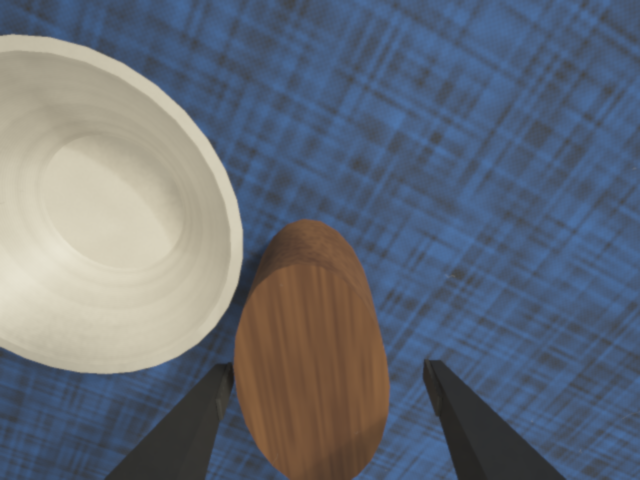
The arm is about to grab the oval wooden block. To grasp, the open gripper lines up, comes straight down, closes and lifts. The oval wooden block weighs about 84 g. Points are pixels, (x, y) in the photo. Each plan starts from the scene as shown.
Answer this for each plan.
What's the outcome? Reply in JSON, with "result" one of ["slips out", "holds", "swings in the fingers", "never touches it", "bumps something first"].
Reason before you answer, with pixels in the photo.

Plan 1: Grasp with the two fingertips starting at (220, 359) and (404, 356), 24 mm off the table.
Way in: clear.
The fingers overlap it by 16 mm from their tips.
Width at the pads: 48 mm
Once gripped, the pads press on it head-on.
Weight: about 84 g
Center of mass: (314, 351), 1 mm horizontally from the middle of where it's gripped
The pads can hold that.
Answer: {"result": "holds"}

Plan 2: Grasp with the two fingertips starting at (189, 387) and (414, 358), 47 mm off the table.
Way in: clear.
Between the pads: nothing. They close 7 mm short of it.
Answer: {"result": "never touches it"}
